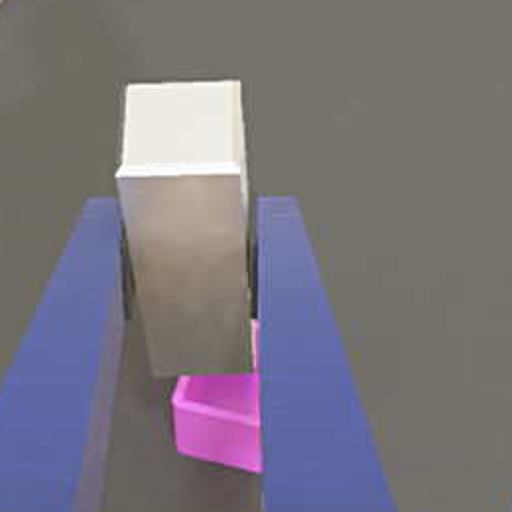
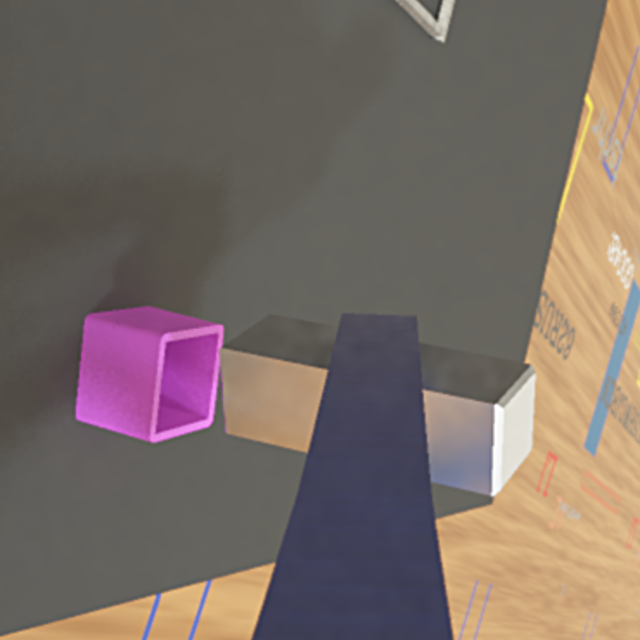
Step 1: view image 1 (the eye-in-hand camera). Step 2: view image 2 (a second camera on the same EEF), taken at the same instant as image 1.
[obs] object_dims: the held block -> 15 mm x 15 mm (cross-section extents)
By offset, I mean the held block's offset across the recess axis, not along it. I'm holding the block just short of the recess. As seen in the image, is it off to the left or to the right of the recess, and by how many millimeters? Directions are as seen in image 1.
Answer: To the left, 6 mm
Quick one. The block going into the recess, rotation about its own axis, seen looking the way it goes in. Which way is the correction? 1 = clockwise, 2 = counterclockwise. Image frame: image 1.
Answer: 1
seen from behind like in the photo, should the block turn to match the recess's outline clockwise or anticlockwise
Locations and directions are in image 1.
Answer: clockwise
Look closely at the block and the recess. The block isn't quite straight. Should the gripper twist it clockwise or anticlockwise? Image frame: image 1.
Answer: clockwise
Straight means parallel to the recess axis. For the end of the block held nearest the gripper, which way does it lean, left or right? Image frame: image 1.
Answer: left
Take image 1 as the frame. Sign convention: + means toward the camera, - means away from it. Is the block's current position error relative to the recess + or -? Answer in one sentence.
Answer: The error is +.
